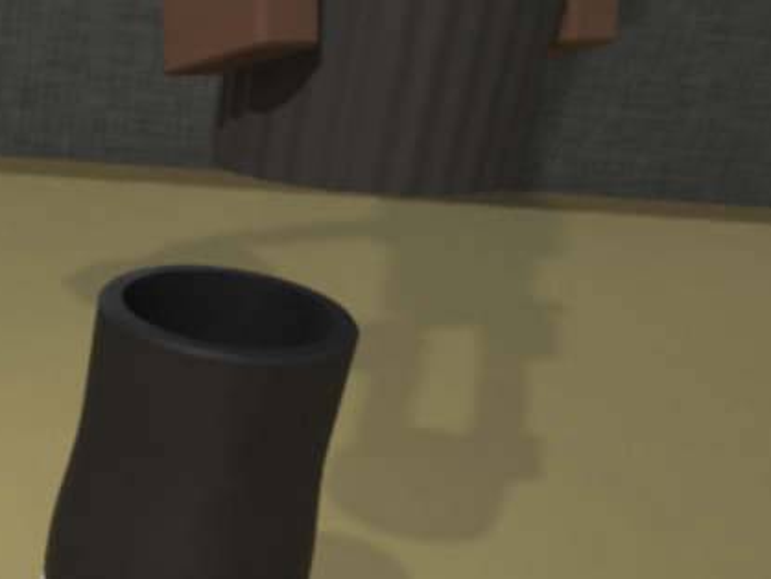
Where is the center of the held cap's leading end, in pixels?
[357, 167]

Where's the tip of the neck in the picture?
[228, 307]

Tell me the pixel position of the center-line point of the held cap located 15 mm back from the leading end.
[380, 45]

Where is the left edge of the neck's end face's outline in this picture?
[105, 286]

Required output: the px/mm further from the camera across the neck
2.5

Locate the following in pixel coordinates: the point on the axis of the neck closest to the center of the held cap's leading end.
[252, 191]

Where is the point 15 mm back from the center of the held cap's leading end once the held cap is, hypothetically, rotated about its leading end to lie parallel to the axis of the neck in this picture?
[387, 47]

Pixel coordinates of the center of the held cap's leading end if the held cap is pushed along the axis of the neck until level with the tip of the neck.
[329, 276]

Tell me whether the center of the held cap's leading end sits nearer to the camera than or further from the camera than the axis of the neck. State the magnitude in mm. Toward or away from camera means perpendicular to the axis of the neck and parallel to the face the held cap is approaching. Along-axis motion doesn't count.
Further, 20.5 mm

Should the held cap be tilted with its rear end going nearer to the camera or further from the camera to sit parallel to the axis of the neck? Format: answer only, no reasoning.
Nearer

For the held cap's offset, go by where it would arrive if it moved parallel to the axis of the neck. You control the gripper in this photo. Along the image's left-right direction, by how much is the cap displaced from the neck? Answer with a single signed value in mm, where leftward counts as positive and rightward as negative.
-12.7 mm

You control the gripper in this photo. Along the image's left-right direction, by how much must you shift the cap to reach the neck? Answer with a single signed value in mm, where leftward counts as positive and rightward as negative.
+12.7 mm

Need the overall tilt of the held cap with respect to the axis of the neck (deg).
6 degrees
